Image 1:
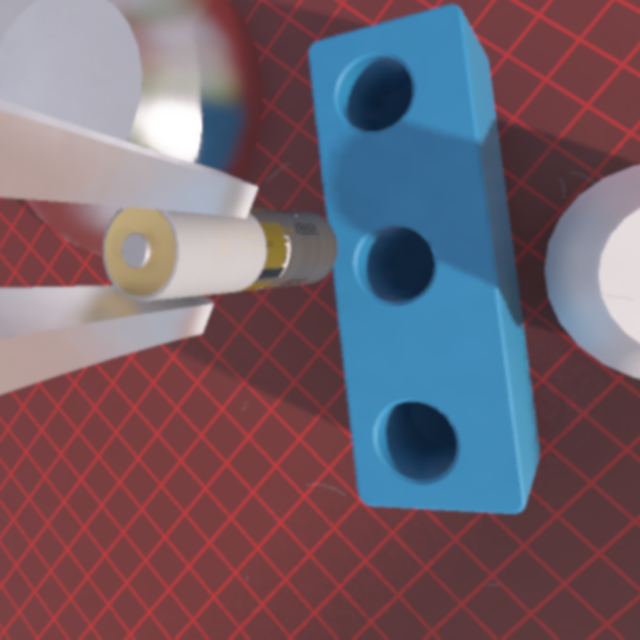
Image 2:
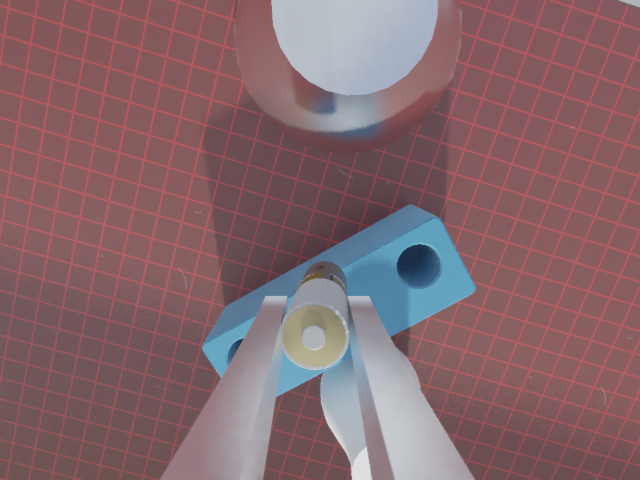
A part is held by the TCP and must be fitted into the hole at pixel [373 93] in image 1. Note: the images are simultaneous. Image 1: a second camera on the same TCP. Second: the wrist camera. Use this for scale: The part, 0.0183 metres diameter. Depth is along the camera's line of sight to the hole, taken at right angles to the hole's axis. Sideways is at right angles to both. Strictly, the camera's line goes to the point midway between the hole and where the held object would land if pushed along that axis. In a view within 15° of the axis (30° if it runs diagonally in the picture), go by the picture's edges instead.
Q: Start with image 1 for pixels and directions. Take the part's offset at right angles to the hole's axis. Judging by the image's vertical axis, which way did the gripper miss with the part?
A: Down
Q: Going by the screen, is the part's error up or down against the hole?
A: The error is down on the screen.
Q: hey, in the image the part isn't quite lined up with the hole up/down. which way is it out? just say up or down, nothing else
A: down
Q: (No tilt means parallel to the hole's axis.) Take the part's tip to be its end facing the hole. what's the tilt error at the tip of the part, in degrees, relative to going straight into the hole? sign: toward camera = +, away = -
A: +5°
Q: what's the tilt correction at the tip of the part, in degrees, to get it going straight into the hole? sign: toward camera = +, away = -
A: -5°
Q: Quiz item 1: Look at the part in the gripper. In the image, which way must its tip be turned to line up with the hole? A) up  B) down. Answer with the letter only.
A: B
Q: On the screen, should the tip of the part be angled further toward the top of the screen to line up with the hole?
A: No
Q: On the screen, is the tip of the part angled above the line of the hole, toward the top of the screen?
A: Yes
